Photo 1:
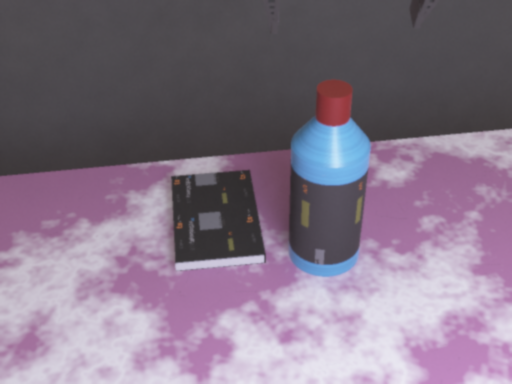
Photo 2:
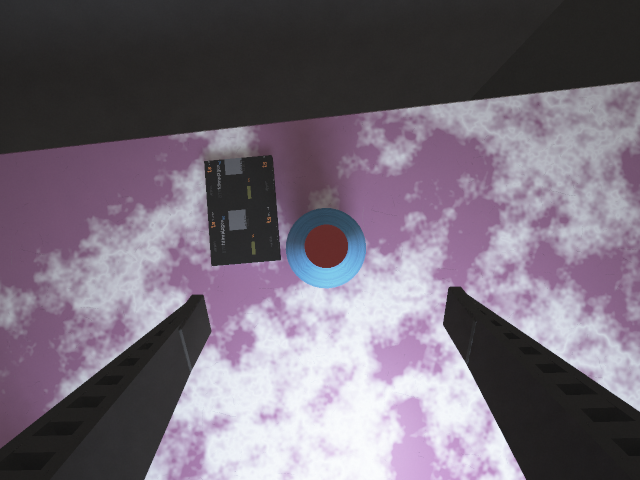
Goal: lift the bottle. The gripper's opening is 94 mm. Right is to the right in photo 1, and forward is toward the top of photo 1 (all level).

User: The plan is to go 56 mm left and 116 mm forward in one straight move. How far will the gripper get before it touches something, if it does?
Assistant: All the way
